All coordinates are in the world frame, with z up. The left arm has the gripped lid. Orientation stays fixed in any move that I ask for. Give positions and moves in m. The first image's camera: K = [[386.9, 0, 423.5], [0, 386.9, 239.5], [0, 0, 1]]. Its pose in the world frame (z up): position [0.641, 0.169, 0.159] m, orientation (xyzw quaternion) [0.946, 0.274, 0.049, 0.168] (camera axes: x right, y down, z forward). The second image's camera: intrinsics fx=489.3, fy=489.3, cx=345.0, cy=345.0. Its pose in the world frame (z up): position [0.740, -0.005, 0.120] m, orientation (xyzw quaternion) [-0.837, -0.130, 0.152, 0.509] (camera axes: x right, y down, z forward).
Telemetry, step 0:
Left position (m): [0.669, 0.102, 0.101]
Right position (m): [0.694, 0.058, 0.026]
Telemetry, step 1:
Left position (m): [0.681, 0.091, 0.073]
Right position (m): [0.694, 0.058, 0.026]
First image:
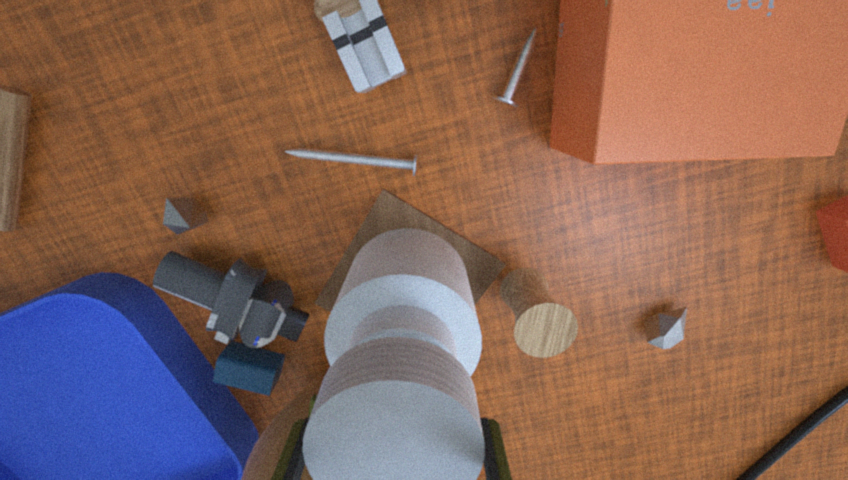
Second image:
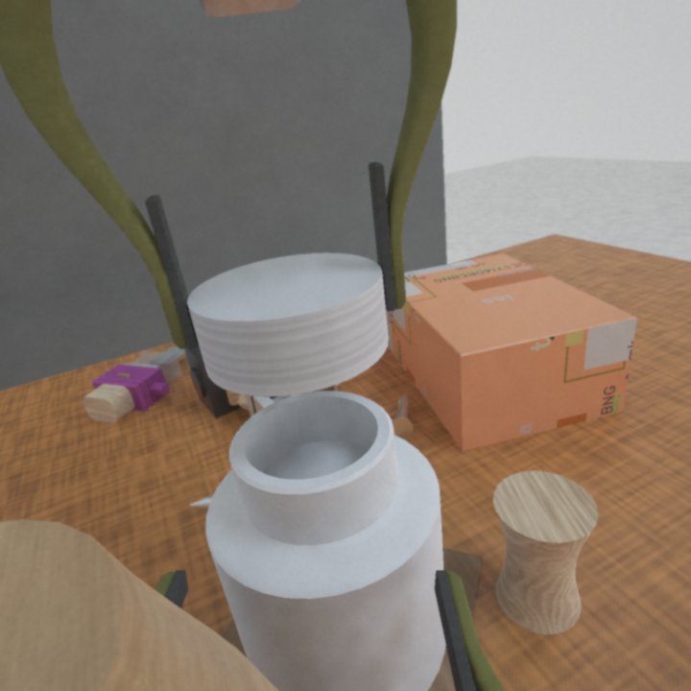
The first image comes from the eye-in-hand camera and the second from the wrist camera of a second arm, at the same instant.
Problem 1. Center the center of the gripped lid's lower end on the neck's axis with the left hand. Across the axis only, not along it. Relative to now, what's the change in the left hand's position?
[0.004, -0.008, 0.000]
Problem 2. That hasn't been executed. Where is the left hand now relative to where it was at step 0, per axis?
[0.012, -0.011, -0.028]
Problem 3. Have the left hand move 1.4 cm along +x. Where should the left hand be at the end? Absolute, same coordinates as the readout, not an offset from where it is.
[0.695, 0.091, 0.073]
